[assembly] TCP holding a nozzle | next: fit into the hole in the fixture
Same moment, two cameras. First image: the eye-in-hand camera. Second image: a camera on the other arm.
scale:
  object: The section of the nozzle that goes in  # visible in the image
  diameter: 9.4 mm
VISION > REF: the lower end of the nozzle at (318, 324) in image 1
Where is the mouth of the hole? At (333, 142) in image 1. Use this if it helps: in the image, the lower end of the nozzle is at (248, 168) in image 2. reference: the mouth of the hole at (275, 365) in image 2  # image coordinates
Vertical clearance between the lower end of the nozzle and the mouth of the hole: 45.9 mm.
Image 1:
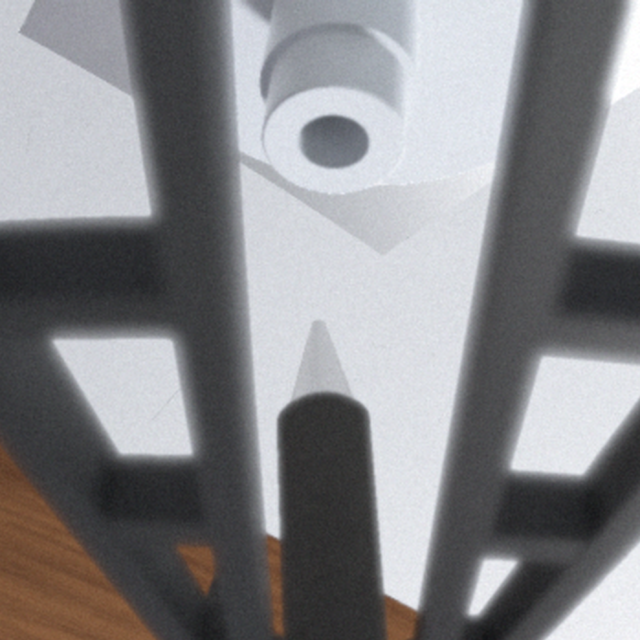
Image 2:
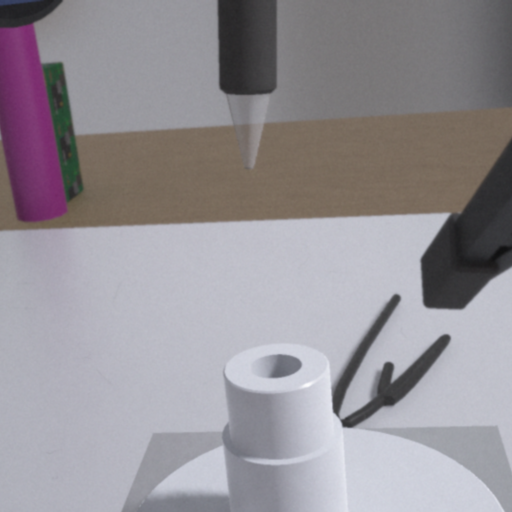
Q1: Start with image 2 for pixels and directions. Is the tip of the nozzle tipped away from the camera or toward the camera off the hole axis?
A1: toward
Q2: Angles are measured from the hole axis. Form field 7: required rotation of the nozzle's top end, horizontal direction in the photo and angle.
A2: Left, 4.8°
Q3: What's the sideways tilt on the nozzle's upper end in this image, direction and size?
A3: Right, 4.8°
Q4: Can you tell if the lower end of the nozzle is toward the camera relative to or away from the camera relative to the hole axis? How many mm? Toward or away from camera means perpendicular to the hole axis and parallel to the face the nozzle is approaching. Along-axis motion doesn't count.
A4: away, 3.1 mm
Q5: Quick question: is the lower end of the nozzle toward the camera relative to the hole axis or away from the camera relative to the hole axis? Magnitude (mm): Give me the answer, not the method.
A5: away, 3.1 mm
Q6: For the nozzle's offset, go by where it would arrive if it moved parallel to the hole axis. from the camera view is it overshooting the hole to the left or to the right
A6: to the left
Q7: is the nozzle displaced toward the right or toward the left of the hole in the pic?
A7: toward the left
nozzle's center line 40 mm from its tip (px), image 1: (331, 577)
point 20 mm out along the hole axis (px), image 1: (326, 219)
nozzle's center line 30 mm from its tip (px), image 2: (247, 23)
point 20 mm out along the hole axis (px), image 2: (268, 284)
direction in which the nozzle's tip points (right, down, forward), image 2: [0.01, 0.96, 0.29]
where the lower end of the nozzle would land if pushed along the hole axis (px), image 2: (267, 360)
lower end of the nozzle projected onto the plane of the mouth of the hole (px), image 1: (335, 126)
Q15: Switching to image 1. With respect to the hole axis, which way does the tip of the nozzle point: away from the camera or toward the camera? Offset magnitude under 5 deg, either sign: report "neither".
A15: neither
